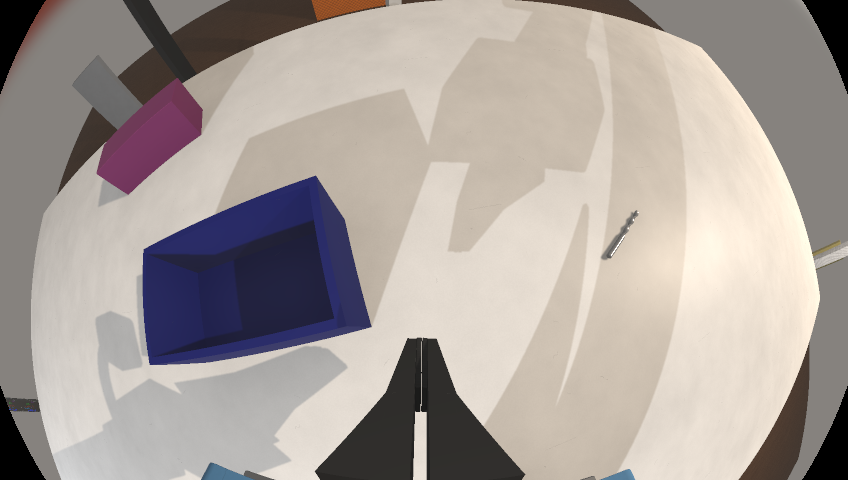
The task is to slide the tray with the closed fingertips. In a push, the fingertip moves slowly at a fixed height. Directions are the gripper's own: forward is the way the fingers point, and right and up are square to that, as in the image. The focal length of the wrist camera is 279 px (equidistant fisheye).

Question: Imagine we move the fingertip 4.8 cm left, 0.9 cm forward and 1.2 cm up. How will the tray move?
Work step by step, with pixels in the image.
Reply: The push goes from (421, 350) to (316, 312).
In the image, it goes mostly left.
The center of mass is at (248, 291). Projected to the push's height, it's at (234, 287).
The push's line passes through the center of mass.
Pushing left, through the center of mass, slides it with almost no turn.
Answer: It slides along with almost no turn.
